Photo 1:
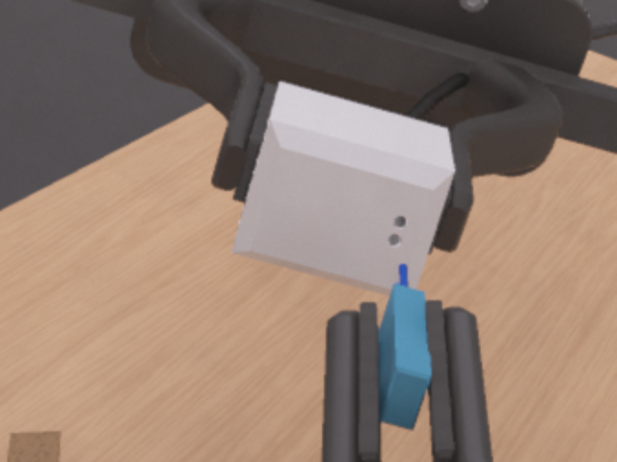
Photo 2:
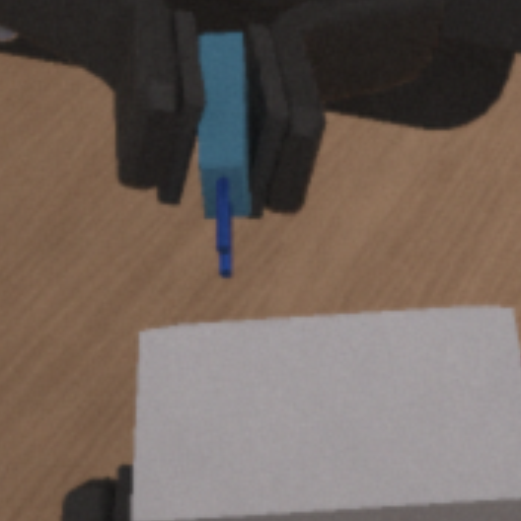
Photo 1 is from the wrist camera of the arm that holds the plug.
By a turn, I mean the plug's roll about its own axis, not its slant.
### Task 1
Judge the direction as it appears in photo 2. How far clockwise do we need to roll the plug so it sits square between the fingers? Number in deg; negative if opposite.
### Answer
18.6

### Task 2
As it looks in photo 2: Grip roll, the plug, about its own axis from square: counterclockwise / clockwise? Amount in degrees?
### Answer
counterclockwise, 18.6°

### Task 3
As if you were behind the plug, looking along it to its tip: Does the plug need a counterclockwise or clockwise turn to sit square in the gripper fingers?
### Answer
counterclockwise

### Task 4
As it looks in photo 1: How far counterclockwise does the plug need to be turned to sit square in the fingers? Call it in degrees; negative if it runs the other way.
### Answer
18.6

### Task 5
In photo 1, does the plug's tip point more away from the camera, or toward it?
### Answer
away
